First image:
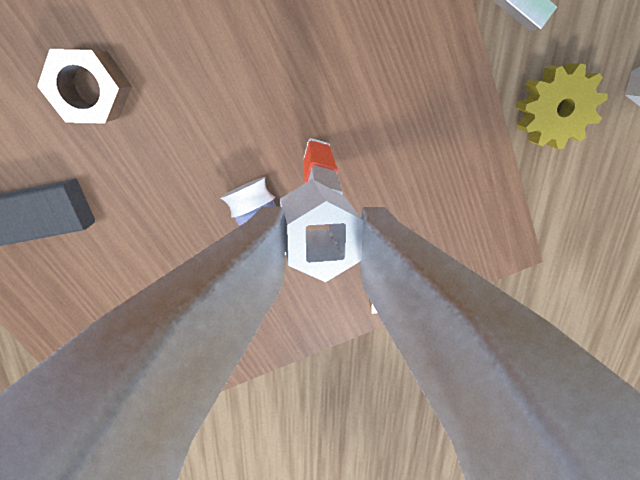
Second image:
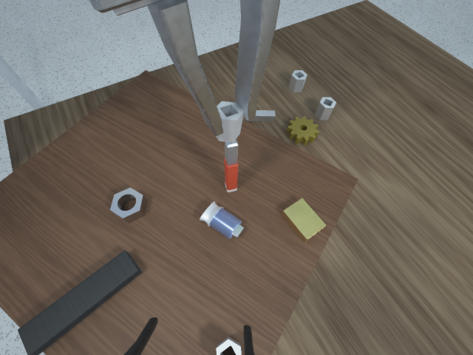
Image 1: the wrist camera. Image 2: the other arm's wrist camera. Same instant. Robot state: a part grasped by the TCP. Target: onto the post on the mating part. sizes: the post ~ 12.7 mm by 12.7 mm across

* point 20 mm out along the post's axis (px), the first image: x=327, y=220
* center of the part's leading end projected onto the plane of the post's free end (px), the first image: x=311, y=201
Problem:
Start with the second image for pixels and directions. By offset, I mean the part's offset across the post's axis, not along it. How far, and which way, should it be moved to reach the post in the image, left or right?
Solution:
5 mm right
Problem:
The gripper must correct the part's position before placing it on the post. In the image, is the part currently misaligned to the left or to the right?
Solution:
To the left
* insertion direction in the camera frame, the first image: [-0.04, -0.40, 0.91]
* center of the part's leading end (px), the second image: x=226, y=133
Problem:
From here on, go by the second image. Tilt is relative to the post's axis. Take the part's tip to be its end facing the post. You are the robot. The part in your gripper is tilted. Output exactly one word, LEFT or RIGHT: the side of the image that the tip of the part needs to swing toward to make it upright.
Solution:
RIGHT
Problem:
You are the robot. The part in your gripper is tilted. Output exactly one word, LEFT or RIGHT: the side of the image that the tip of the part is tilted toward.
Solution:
LEFT
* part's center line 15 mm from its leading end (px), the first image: x=318, y=228
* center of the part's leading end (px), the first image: x=312, y=214
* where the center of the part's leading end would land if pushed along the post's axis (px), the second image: x=226, y=142
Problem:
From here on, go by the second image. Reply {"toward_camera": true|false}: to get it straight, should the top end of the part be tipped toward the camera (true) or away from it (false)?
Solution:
{"toward_camera": true}
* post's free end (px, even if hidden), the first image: x=325, y=203
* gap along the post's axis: 15 mm
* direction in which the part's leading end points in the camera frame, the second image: [-0.12, 0.54, 0.83]
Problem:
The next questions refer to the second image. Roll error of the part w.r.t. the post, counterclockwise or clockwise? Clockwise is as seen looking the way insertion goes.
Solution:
counterclockwise
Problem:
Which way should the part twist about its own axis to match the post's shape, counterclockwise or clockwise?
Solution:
clockwise
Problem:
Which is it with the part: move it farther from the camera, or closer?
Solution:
Move it farther from the camera, 2 mm.
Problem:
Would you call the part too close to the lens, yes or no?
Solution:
Yes
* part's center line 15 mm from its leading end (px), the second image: x=227, y=121
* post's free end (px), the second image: x=231, y=140
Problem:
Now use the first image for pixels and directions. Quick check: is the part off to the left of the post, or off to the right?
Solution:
It's off to the left.
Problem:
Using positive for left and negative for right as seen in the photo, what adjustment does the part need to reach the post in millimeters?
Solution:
-6 mm
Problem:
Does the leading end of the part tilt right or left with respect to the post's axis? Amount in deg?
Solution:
left, 8 deg
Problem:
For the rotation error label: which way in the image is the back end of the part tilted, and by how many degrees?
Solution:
Right, 8°
